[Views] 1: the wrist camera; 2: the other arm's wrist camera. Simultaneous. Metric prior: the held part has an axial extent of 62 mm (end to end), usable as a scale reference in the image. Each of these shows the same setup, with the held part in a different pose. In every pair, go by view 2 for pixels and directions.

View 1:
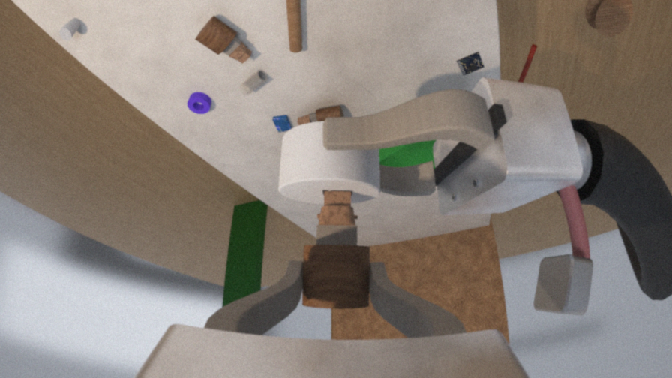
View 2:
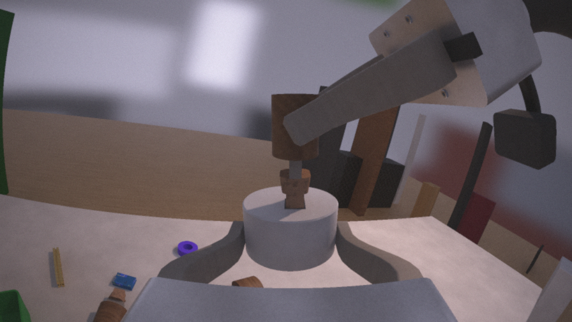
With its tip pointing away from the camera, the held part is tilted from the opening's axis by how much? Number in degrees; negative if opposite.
0
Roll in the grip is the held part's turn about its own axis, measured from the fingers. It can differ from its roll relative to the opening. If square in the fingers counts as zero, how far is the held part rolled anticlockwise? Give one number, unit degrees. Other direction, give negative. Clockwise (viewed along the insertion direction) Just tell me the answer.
0
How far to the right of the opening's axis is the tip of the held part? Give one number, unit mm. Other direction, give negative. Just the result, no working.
0
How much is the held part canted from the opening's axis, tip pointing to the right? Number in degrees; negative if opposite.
0
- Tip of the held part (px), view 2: [294, 203]
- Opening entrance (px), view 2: [294, 203]
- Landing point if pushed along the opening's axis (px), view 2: [294, 203]
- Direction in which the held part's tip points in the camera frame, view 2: [0.00, 0.97, 0.23]

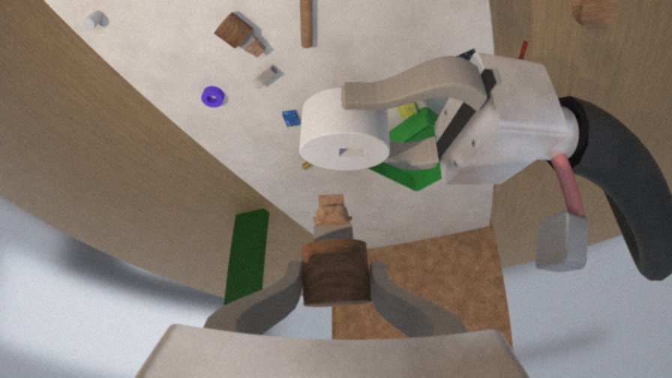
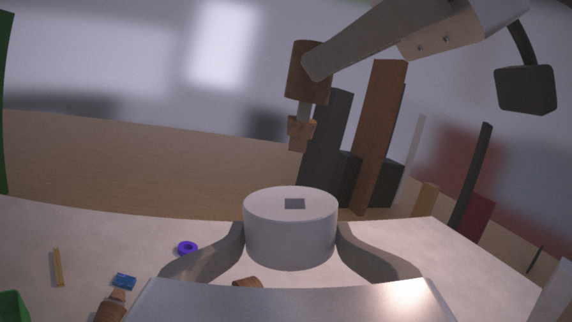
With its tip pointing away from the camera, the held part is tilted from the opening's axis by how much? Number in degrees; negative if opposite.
4
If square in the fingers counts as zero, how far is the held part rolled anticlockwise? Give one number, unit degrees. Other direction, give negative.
0
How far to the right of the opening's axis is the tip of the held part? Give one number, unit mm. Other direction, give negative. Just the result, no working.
1
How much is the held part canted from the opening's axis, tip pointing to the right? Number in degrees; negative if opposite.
-10
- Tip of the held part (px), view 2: [296, 148]
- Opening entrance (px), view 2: [294, 203]
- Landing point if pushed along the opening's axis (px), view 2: [296, 195]
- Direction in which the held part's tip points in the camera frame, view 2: [-0.17, 0.94, 0.30]

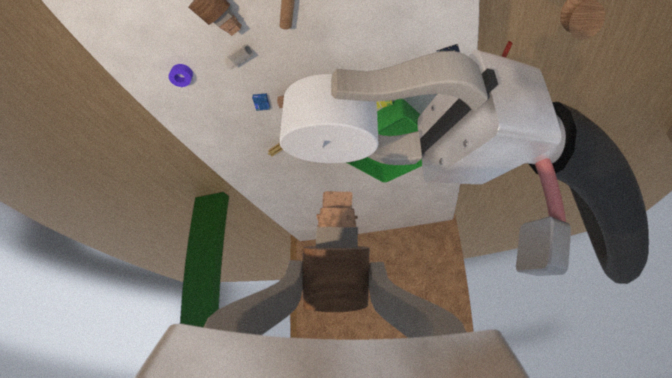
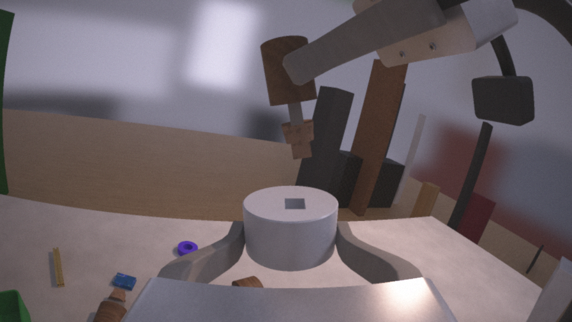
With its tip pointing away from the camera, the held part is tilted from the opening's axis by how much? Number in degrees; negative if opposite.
2
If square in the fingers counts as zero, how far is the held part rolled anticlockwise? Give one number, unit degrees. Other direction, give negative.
-8
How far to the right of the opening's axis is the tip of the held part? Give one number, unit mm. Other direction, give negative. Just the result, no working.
4
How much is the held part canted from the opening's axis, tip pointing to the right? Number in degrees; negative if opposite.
9
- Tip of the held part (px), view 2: [302, 155]
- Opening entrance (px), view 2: [294, 203]
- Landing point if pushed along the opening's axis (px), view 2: [301, 203]
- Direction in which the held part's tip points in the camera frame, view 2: [0.16, 0.96, 0.25]
